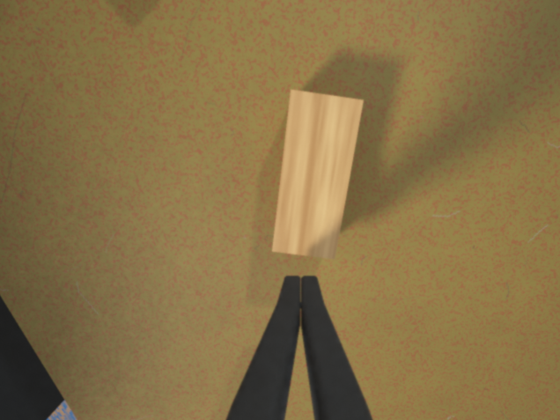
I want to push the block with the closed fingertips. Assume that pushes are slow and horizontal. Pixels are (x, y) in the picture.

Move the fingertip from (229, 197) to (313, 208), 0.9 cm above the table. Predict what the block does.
It slides, and turns counterclockwise by about 35° (seen from above).
